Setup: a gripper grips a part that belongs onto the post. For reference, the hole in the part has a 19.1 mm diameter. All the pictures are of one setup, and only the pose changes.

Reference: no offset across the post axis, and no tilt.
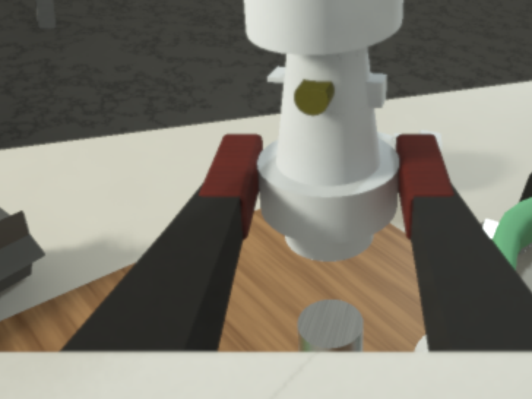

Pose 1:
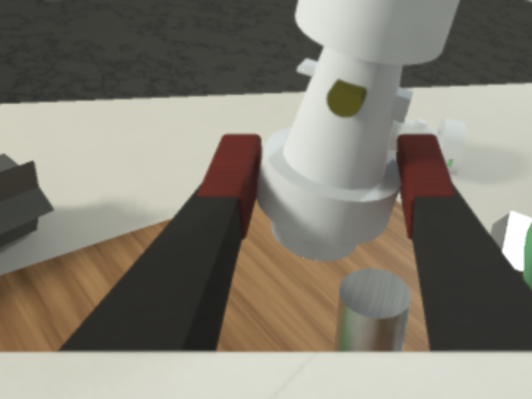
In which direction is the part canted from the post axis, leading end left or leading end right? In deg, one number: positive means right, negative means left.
-9.9

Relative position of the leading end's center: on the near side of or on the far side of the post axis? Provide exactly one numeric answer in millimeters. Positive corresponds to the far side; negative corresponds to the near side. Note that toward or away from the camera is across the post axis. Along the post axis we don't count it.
6.0

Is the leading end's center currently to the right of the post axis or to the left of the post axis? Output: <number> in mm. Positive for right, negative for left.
-16.2
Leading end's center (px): (314, 232)
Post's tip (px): (375, 292)
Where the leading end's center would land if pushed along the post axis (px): (312, 269)
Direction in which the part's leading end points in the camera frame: [-0.24, 0.88, 0.41]

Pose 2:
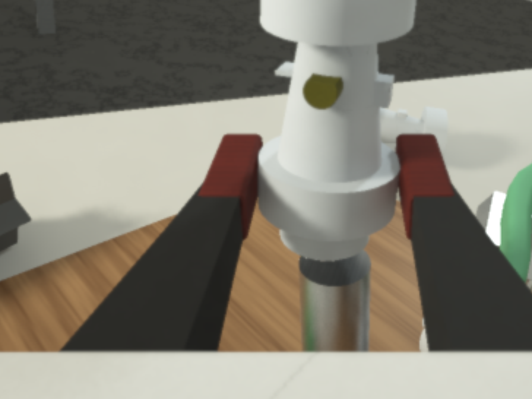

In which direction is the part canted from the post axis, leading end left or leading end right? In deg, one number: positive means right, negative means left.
-4.0

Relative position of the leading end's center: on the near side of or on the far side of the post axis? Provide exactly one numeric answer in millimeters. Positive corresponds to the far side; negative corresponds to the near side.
3.5

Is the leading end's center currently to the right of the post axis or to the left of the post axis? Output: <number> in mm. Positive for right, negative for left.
-2.4
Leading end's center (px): (324, 234)
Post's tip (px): (334, 262)
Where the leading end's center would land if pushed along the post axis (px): (324, 253)
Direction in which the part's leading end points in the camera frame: [-0.07, 0.92, 0.38]

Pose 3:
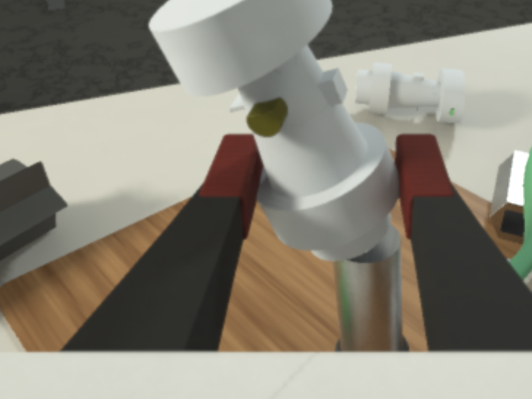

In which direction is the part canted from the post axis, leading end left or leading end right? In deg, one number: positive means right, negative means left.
16.9

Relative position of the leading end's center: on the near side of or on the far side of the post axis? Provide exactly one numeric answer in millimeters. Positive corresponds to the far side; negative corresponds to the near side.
-0.9

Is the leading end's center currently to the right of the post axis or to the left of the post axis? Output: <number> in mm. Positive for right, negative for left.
-3.9
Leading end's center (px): (349, 229)
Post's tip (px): (365, 239)
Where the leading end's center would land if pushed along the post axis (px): (350, 242)
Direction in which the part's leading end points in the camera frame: [0.35, 0.82, 0.45]

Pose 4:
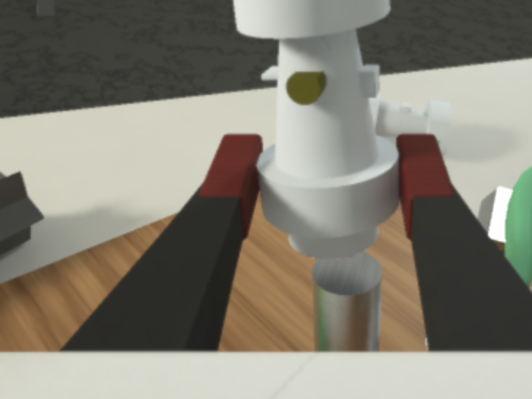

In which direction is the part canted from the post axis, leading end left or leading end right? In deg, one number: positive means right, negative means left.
3.6

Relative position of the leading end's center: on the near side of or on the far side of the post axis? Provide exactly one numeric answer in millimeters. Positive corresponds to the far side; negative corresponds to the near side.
0.4

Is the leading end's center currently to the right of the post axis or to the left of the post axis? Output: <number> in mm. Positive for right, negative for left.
-3.3
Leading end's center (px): (333, 234)
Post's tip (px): (347, 270)
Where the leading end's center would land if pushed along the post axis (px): (333, 269)
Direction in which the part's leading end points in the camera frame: [0.06, 0.94, 0.34]

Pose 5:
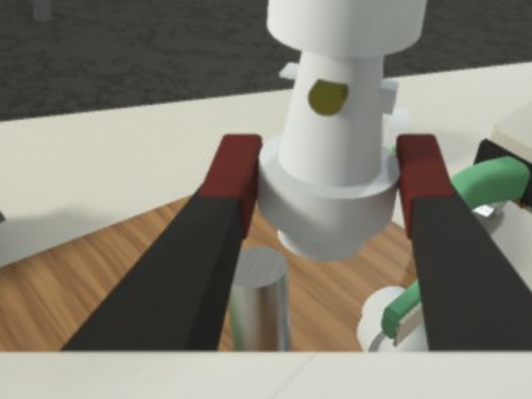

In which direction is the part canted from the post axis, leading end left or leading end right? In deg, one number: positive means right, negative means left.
-6.3

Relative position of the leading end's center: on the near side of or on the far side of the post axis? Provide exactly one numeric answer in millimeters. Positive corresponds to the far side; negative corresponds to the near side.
-12.8

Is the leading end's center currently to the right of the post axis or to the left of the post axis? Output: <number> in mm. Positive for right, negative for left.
17.7
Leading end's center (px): (322, 233)
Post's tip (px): (255, 266)
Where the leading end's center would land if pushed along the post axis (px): (323, 292)
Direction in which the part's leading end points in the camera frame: [-0.11, 0.90, 0.42]

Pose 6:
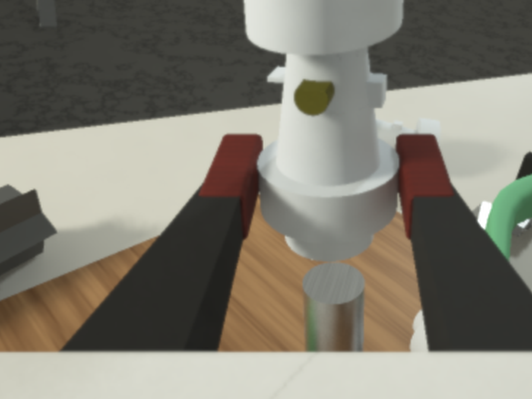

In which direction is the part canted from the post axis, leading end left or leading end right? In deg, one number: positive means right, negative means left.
0.0

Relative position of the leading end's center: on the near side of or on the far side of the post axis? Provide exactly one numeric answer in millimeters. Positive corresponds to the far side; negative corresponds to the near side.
-11.5

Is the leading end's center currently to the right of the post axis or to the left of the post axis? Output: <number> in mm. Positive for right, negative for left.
-1.0
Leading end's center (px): (329, 234)
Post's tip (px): (333, 282)
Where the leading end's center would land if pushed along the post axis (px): (330, 311)
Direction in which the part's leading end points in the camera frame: [0.00, 0.91, 0.41]

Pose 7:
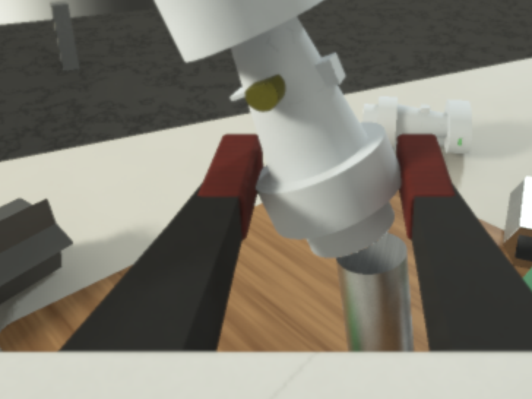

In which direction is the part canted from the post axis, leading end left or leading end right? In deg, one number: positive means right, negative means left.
16.1

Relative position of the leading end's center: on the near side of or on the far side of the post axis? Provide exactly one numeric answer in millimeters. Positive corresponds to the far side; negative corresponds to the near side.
0.0

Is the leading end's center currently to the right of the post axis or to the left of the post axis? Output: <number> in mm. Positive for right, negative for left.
-3.9
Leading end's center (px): (352, 230)
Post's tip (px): (371, 251)
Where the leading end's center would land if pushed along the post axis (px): (355, 253)
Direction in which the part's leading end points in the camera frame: [0.38, 0.88, 0.27]
